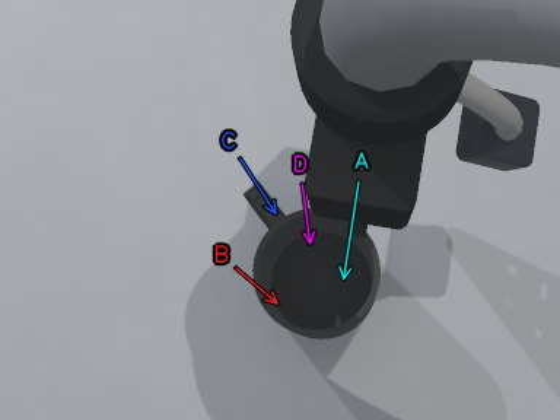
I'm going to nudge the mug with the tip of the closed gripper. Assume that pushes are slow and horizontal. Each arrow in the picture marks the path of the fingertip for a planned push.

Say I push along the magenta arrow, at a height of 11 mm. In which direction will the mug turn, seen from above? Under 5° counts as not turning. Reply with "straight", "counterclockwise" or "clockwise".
straight
